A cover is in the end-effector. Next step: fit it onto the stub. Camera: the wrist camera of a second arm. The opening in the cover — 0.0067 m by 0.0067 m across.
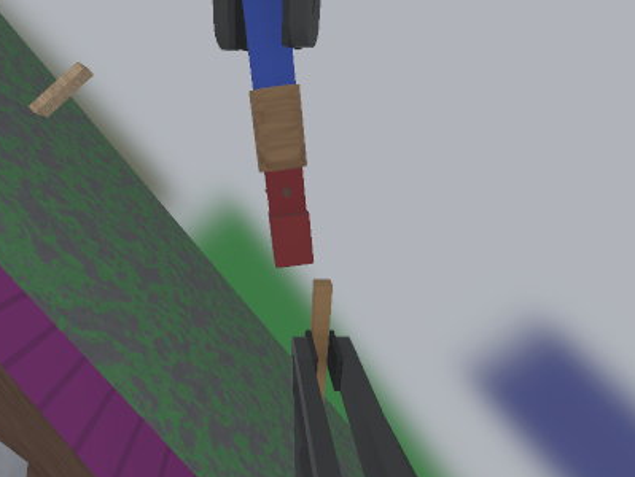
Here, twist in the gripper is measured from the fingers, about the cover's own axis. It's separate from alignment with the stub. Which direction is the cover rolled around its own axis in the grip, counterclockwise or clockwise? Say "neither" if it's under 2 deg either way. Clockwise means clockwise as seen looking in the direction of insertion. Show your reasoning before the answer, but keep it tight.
Across its leading end, its midline runs from (274, 263) to (311, 258)
Square in the fingers, that would run from (275, 260) to (311, 260)
So it's rolled about 24° counterclockwise
Answer: Counterclockwise
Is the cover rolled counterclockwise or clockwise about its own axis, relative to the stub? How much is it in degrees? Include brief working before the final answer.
Across its leading end, its midline runs from (274, 263) to (311, 258)
Matched to the stub, that would run from (274, 263) to (311, 258)
So it's rolled about 0°
Answer: 0 deg
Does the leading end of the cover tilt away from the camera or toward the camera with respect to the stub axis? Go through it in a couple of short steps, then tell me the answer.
If it were straight, the cover would be seen about 68° from end-on
It's seen about 73° from end-on
Its back end leans 73 - 68 = 5° away from the camera, so its leading end points toward the camera
Answer: Toward
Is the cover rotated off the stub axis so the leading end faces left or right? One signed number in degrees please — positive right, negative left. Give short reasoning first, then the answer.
Leading end at (293, 260)
50 mm back along its center line: (276, 105)
If it were straight, that would be at (299, 104)
The difference has a component of 24.2 px left
At about 3.32 px/mm, that's 24.2 / 3.32 = 7.3 mm
Its back end leans asin(7.3 / 50) = 8° that way, so its leading end points right
Answer: 8
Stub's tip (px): (322, 282)
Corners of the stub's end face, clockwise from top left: (312, 278), (330, 278), (333, 286), (315, 286)
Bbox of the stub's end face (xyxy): [312, 278, 333, 286]
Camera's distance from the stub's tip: 15.3 cm
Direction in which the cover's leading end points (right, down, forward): [0.13, 0.96, 0.26]
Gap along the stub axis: 9.4 mm
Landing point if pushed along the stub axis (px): (292, 286)
